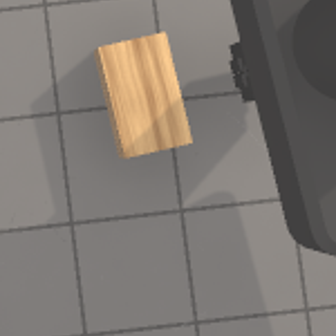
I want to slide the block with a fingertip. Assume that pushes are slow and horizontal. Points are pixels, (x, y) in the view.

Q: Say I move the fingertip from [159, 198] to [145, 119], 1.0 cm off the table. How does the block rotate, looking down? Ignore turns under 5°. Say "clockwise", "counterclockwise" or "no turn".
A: no turn
